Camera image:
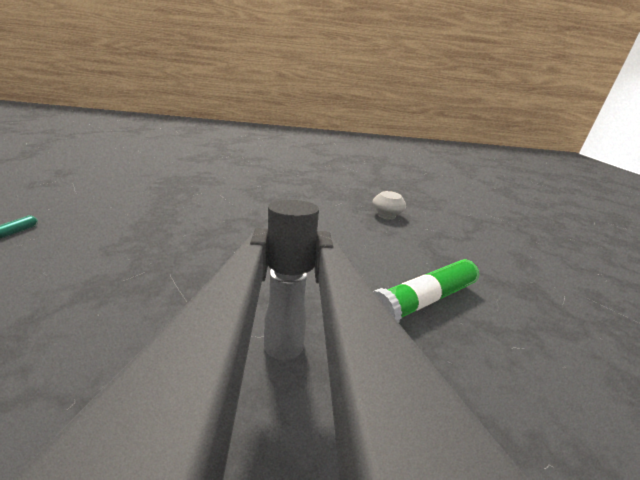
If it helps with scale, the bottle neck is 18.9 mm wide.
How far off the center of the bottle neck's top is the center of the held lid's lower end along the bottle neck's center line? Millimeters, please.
8 mm

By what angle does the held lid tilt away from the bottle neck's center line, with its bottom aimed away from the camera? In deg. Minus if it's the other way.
-5.8

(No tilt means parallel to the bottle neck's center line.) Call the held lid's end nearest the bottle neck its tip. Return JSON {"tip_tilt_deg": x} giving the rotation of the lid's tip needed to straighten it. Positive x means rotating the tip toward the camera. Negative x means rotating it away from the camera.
{"tip_tilt_deg": -5.8}

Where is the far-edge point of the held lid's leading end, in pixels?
x=292, y=253

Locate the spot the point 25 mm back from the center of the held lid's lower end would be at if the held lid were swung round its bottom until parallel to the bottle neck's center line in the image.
x=294, y=217

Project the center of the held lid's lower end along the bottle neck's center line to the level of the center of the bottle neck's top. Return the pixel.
x=290, y=278

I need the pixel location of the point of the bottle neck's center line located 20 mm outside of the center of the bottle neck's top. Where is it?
x=290, y=237

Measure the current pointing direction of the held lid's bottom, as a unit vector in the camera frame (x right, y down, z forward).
[-0.07, 0.91, 0.41]

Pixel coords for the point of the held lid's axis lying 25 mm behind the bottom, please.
x=293, y=215

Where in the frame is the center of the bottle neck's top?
x=288, y=271

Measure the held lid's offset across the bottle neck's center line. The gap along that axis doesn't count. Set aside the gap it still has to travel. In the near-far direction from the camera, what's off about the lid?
It's too near the camera.

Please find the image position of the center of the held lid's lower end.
x=291, y=264

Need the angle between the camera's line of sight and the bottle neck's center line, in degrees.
55.4°

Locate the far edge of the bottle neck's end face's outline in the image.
x=289, y=261

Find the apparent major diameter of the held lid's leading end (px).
47 px

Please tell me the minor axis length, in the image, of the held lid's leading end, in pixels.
22 px
